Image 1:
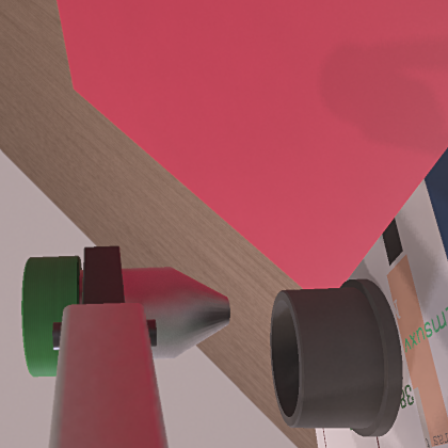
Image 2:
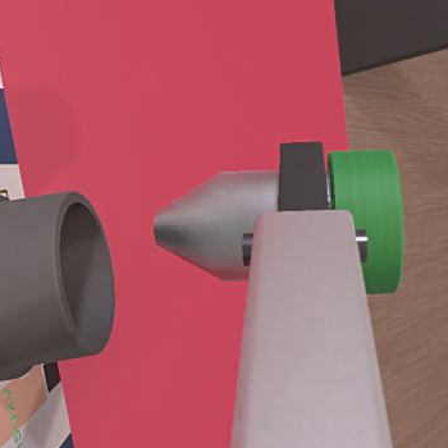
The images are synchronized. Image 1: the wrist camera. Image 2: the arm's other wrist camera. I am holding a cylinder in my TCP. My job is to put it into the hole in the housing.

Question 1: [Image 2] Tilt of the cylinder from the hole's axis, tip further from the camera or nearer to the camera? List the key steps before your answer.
Tip at (157, 228)
50 mm back along its center line: (369, 221)
If it were straight, that would be at (366, 194)
The difference has a component of 1.1 px nearer to the camera
At about 0.62 px/mm, that's 1.1 / 0.62 = 1.8 mm
Its tail end leans asin(1.8 / 50) = 2° that way, so its tip points further from the camera
=> Further
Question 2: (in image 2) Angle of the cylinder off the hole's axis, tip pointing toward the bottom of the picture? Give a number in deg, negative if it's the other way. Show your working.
Tip at (157, 228)
50 mm back along its center line: (369, 221)
If it were straight, that would be at (366, 194)
The difference has a component of 27.7 px toward the bottom of the picture
At about 4.23 px/mm, that's 27.7 / 4.23 = 6.5 mm
Its tail end leans asin(6.5 / 50) = 7° that way, so its tip points toward the top of the picture
=> -7
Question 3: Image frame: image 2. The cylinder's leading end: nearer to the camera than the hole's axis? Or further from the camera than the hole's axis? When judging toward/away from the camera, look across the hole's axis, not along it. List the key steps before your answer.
Image 2: tip at (157, 228), hole at (88, 271)
Image 1: tip at (226, 310), hole at (283, 357)
Let g be the gap along the axis, d the offset away from image 2's camera, and s the offset downward in image 2
s ≈ -6.9 mm
In image 2 it looks 16.6 mm out along the axis: 0.95 g + 0.32 d + 0.01 s = 16.6
In image 1 it looks -13.4 mm across the axis (down is positive): -0.99 d - 0.17 s = -13.4
Solving: g = 12.6 mm, d = 14.7 mm
=> Further
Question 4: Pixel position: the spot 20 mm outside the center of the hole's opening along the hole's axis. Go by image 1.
(203, 359)
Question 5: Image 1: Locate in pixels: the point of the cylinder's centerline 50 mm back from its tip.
(49, 316)
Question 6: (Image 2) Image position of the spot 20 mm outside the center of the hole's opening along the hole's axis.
(183, 255)
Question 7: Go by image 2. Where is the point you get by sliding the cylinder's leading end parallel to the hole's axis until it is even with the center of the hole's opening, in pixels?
(105, 237)
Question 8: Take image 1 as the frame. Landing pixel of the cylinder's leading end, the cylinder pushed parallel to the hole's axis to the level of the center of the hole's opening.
(273, 309)
